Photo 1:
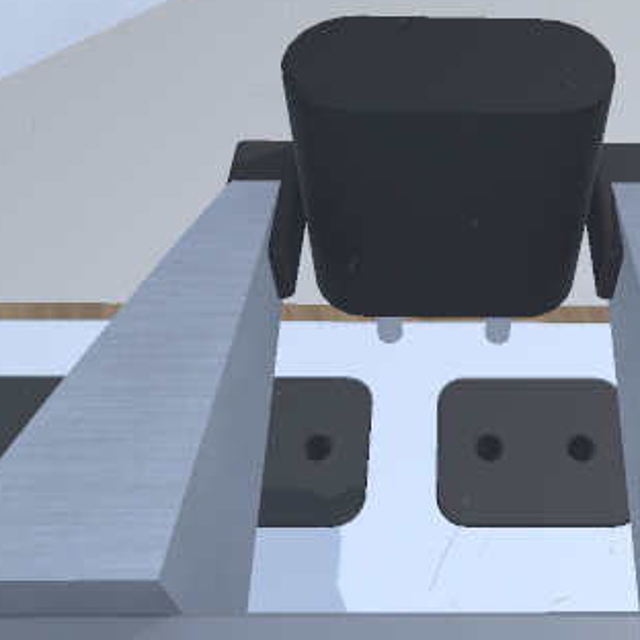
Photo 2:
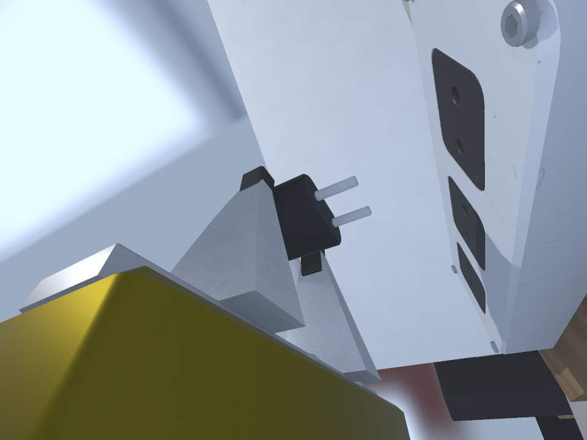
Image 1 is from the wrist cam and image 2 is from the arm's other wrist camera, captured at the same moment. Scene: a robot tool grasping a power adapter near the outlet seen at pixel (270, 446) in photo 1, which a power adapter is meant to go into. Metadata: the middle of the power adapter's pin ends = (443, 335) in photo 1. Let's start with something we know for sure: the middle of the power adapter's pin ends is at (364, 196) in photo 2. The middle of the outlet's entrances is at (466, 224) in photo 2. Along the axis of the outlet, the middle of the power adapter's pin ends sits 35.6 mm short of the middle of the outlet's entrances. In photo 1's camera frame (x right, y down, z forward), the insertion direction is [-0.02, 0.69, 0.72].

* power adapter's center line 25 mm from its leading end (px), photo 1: (445, 246)
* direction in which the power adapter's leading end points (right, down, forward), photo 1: [-0.03, 0.69, 0.72]
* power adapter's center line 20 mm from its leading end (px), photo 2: (320, 212)
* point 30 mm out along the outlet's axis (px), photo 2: (398, 244)
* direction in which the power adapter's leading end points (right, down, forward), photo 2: [0.88, -0.33, -0.35]
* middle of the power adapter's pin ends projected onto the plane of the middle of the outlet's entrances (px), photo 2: (456, 160)
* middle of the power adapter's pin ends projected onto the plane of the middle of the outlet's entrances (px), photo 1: (443, 429)
